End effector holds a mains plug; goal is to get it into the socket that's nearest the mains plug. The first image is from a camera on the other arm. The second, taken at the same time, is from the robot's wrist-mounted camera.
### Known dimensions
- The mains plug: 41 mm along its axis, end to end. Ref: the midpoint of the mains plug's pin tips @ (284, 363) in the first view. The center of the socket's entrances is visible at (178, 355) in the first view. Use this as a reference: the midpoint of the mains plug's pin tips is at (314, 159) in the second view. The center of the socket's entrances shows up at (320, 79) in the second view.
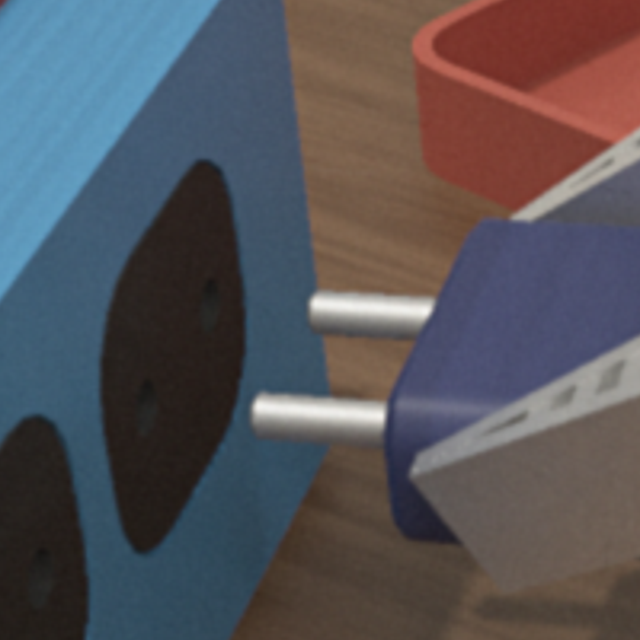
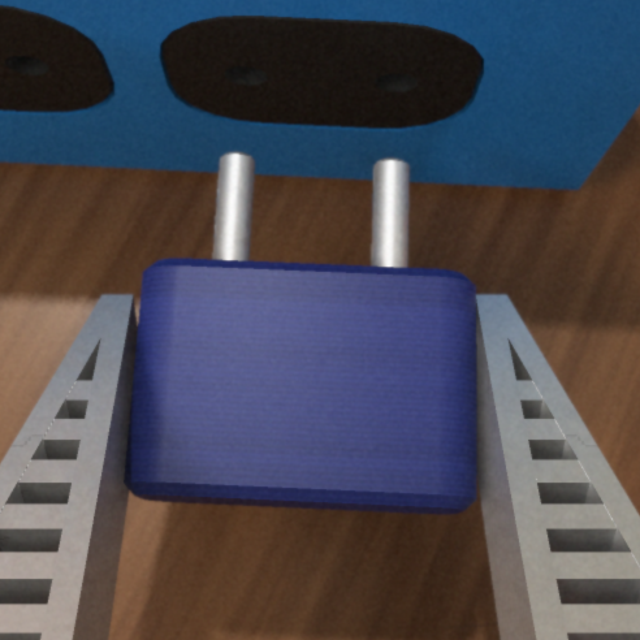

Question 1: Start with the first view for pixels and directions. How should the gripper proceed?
It's lined up and straight, so guide it straight in.

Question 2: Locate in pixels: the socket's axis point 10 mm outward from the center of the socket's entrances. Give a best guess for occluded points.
(276, 362)

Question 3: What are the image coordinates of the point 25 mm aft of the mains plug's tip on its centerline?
(536, 380)

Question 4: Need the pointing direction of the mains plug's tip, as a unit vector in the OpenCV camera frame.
[-0.97, -0.08, 0.24]

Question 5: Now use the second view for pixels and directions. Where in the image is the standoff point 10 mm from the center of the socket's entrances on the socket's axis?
(317, 153)

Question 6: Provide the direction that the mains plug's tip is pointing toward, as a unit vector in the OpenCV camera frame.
[0.04, -0.95, 0.30]

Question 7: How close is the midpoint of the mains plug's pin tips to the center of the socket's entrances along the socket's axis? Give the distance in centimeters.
1.10 cm

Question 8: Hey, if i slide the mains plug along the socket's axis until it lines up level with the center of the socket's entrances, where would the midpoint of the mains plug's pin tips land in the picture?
(318, 78)

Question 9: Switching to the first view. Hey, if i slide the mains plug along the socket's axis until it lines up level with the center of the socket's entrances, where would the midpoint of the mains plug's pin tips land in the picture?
(177, 355)

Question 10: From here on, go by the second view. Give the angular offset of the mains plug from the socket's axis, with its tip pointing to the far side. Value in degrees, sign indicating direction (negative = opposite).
0
